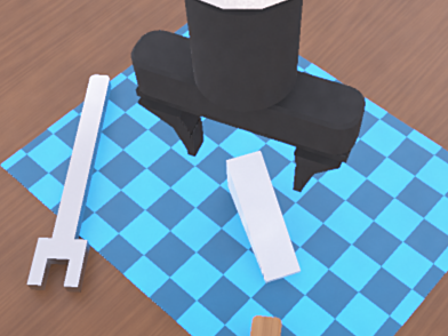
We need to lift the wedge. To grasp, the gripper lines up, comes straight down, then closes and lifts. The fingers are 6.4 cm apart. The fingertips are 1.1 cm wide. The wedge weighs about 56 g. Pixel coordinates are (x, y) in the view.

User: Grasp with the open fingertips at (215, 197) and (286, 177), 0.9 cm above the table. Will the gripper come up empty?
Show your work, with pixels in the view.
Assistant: Way in: clear.
The fingers overlap it by 2.8 cm from their tips.
Width at the pads: 2.9 cm
Once gripped, the pads press on it head-on.
Weight: about 56 g
Center of mass: (257, 205), 2.2 cm horizontally from the middle of where it's gripped
The pads can hold that.
Answer: No.
